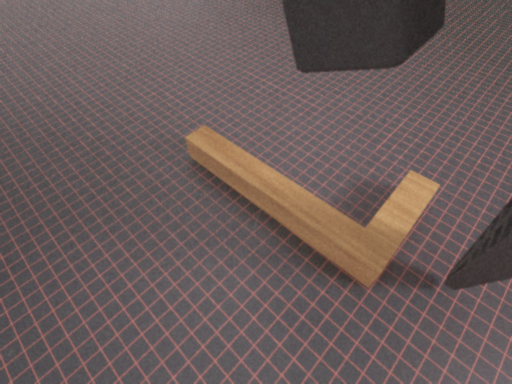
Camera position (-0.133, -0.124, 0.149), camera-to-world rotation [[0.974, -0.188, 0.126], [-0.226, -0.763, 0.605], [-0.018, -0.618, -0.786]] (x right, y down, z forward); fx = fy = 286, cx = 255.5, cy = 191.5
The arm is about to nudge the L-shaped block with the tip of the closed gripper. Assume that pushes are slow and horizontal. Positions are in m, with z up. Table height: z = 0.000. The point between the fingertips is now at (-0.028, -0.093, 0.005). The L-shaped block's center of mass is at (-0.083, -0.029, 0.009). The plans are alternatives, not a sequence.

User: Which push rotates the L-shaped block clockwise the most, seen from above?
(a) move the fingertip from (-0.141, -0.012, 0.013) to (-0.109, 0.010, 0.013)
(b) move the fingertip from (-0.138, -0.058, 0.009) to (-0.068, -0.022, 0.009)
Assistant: (a)

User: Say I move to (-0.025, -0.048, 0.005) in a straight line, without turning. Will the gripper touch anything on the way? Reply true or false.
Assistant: true

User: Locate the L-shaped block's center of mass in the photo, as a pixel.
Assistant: (306, 199)

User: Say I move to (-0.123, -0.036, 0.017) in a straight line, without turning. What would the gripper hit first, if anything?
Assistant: The L-shaped block

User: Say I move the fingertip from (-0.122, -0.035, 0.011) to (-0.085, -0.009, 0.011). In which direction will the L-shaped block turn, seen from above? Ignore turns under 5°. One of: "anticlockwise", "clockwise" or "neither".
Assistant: clockwise

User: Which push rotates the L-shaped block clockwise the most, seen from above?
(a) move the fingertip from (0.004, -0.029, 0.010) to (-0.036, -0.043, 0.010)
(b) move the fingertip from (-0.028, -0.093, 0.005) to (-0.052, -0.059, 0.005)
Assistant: (a)

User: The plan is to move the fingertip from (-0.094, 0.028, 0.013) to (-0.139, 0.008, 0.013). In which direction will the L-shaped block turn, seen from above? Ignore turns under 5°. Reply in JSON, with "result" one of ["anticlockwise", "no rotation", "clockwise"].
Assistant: {"result": "anticlockwise"}

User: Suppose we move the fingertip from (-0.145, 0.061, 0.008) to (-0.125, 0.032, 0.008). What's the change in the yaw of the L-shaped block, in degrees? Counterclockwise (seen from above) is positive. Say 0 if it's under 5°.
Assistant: 0

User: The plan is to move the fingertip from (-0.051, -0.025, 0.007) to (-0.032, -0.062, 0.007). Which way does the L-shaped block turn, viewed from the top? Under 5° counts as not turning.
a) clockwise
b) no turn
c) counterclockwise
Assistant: a

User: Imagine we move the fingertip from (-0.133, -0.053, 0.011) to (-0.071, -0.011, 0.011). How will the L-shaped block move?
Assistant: It slides, and turns clockwise by about 20° (seen from above).

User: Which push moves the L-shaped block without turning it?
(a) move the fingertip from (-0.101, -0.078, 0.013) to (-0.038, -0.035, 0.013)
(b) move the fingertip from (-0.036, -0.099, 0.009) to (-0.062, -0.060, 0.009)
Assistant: (b)

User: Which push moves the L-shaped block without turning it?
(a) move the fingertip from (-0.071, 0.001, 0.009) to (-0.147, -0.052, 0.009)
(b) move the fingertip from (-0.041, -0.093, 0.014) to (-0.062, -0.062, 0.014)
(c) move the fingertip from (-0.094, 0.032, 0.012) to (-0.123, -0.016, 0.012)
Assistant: (b)
